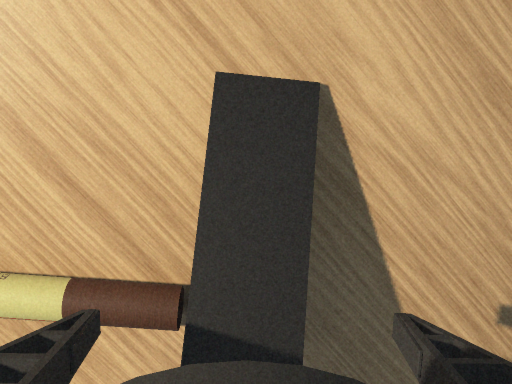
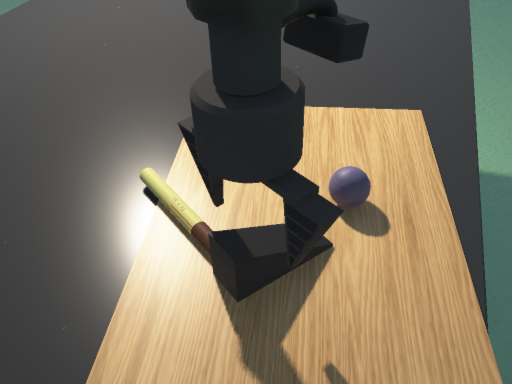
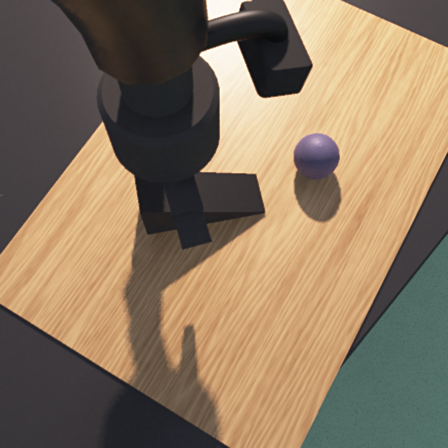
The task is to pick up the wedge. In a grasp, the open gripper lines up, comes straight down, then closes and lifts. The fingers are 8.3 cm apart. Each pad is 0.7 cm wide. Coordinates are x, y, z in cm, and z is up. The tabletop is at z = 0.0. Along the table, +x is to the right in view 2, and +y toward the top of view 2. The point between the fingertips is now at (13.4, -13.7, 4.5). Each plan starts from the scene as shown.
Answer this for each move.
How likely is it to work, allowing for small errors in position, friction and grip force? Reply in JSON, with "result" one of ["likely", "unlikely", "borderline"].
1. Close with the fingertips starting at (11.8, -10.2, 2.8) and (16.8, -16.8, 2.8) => {"result": "likely"}
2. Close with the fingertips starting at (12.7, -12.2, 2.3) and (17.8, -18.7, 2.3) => {"result": "borderline"}
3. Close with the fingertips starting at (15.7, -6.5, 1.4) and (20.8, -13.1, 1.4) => {"result": "unlikely"}
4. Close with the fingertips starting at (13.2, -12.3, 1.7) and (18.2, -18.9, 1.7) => {"result": "unlikely"}
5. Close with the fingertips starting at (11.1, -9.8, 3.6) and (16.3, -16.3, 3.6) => {"result": "unlikely"}
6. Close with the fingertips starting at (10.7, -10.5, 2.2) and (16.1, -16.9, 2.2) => {"result": "likely"}
